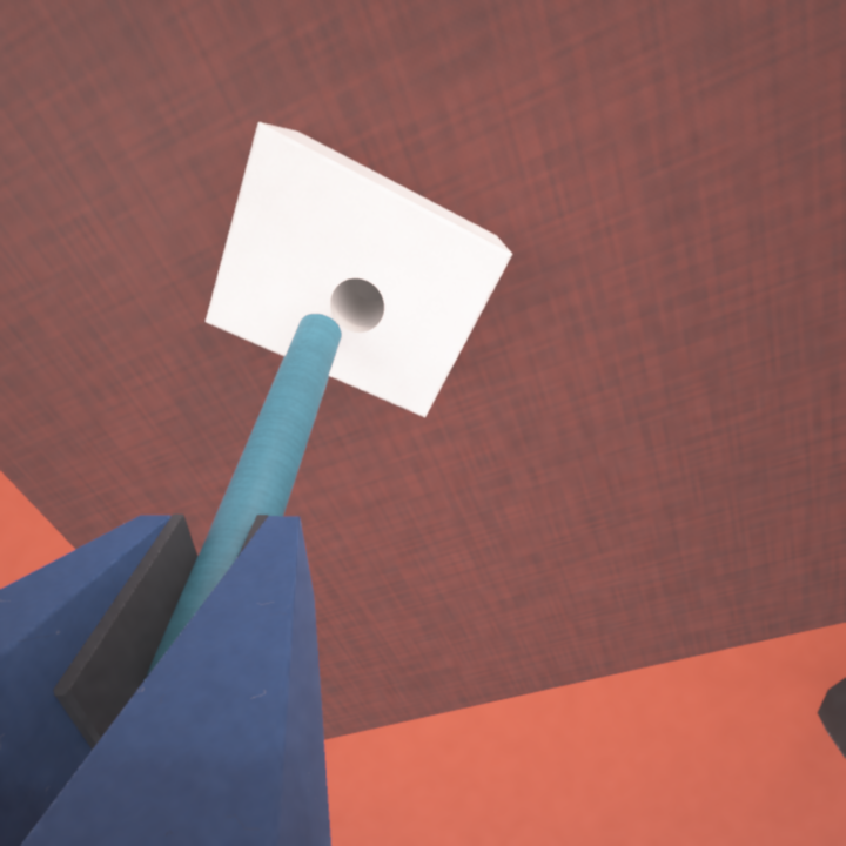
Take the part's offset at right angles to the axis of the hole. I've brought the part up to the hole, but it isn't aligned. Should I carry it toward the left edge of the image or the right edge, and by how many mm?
The right edge, 8.1 mm
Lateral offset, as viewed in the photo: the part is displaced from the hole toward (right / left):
Left
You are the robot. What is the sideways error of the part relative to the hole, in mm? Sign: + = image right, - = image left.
-8.1 mm
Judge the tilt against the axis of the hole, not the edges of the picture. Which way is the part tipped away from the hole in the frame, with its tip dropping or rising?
rising
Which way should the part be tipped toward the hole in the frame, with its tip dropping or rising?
dropping
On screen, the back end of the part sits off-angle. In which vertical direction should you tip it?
Up
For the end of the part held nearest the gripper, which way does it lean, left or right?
left
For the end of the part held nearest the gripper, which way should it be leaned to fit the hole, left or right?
right
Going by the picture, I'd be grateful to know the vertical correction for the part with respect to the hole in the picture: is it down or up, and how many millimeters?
Up, 4.1 mm
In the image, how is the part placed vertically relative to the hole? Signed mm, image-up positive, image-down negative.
-4.1 mm
